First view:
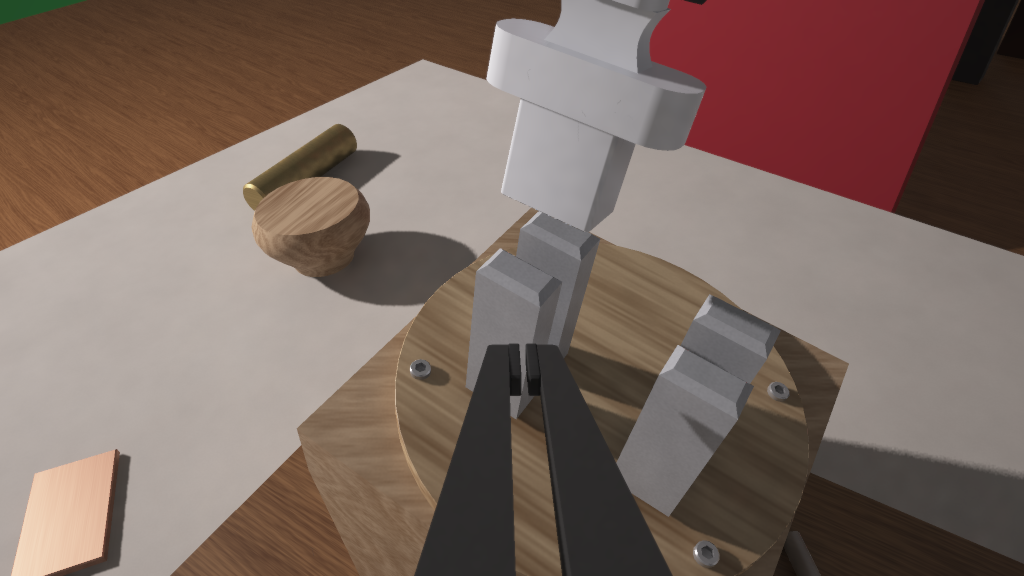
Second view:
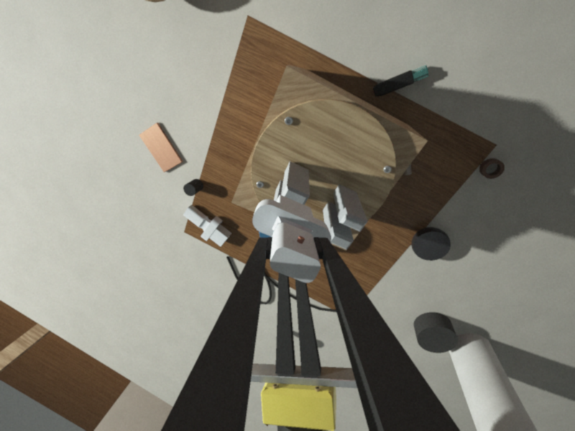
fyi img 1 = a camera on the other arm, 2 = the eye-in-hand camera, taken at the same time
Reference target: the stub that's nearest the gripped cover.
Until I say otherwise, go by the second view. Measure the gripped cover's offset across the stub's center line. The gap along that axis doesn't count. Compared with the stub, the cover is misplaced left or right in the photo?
Left
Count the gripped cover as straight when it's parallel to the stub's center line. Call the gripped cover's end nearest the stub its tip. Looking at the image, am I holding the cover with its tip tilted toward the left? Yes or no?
Yes
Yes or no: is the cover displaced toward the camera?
No
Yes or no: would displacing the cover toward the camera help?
Yes
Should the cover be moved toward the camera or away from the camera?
toward the camera
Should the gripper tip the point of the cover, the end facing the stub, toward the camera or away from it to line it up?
Toward the camera
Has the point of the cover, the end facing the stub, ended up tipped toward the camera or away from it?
Away from it
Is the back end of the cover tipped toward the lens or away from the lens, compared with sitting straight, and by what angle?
Toward the lens, 13°
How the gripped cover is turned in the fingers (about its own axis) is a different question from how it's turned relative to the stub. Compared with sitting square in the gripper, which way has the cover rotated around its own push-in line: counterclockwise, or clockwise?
It has rotated clockwise, by 24 degrees.
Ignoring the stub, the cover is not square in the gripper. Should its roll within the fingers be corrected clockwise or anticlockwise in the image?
Anticlockwise
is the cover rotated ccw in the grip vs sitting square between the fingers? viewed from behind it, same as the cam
no
